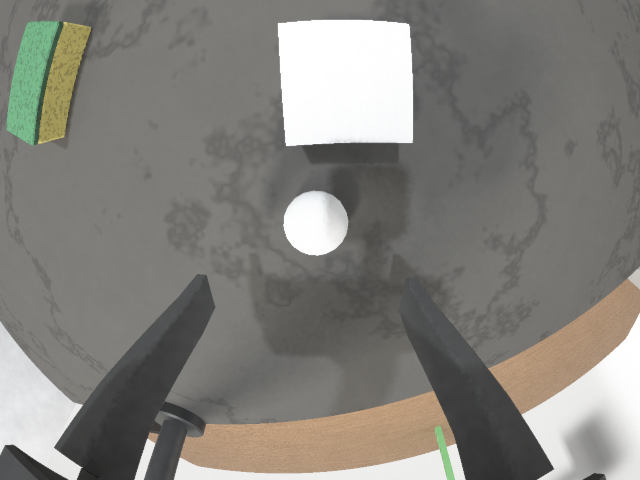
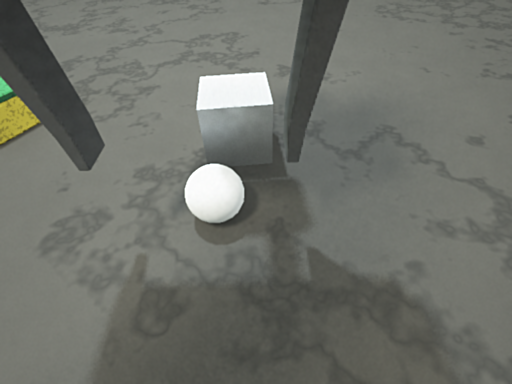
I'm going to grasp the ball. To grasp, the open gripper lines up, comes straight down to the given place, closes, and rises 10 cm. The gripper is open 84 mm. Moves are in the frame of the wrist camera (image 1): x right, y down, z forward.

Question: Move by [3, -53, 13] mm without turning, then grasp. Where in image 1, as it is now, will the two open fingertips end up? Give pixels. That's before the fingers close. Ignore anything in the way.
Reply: [228, 180] and [399, 181]

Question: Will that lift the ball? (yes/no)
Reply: no

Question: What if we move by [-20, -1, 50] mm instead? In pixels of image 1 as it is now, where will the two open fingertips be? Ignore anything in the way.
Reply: [214, 275] and [346, 278]

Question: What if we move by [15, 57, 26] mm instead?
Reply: [262, 379] and [406, 377]

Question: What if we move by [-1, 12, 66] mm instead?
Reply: [249, 290] and [371, 291]

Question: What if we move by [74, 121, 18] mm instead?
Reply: [359, 461] and [471, 440]

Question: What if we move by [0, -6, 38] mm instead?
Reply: [236, 269] and [382, 271]
